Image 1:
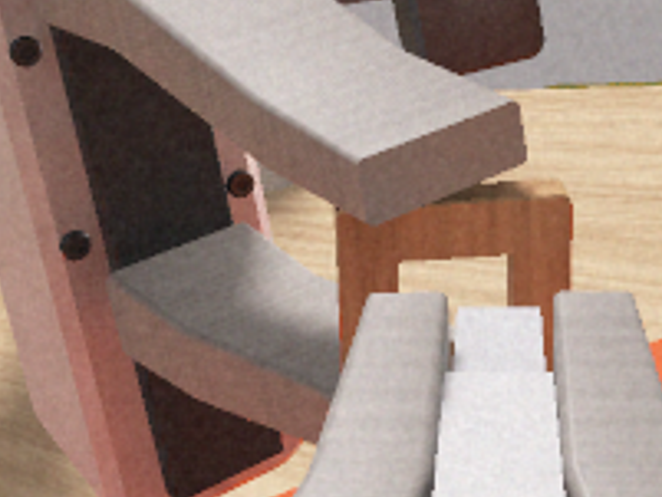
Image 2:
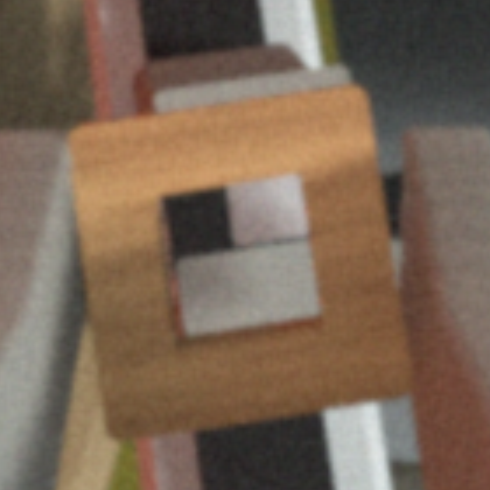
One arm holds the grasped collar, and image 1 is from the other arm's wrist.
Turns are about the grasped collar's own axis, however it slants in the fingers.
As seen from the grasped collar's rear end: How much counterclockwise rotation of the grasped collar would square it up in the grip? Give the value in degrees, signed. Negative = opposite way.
-8
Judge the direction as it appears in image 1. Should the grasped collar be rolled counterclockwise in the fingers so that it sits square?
Yes
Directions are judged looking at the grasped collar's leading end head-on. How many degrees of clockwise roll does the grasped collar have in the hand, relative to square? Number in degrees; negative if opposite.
+8
